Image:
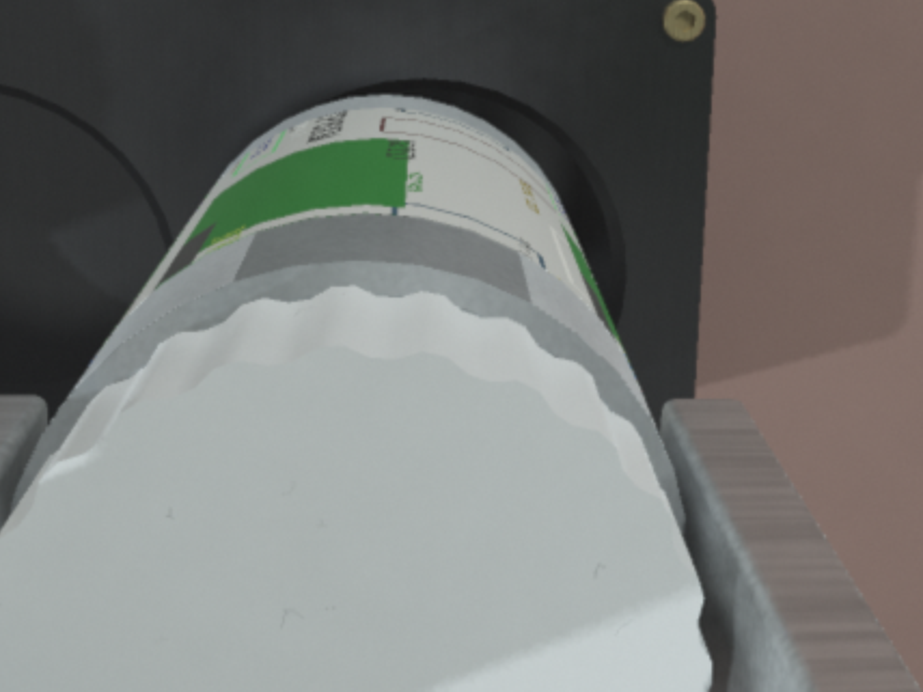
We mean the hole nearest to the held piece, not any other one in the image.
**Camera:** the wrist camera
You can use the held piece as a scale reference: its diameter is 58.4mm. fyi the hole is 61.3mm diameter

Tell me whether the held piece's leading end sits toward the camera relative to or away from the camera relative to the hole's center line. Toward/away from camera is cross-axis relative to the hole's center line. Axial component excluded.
Toward
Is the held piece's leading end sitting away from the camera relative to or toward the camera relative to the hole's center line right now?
Toward
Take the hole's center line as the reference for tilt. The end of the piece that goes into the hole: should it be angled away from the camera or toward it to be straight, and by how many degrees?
Toward the camera, 2°
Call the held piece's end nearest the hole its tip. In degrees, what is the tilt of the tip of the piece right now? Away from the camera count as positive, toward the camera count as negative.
+2°
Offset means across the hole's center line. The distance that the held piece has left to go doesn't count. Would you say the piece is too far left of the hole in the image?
Yes
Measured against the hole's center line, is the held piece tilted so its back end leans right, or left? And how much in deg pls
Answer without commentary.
Left, 1°
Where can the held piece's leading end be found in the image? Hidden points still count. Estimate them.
(385, 282)
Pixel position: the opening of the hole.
(421, 282)
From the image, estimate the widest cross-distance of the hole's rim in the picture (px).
396 px
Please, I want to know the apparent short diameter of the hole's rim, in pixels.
368 px
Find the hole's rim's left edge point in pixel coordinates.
(219, 292)
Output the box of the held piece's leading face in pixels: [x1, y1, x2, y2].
[202, 107, 562, 449]
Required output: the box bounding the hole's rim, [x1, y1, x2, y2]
[220, 93, 613, 463]
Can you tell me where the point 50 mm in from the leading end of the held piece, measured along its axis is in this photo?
(369, 443)
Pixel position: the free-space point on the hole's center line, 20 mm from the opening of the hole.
(424, 337)
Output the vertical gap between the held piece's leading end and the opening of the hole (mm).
4 mm
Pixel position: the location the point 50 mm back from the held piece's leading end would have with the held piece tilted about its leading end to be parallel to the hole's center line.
(380, 455)
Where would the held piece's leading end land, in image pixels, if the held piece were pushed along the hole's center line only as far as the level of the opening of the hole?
(385, 271)
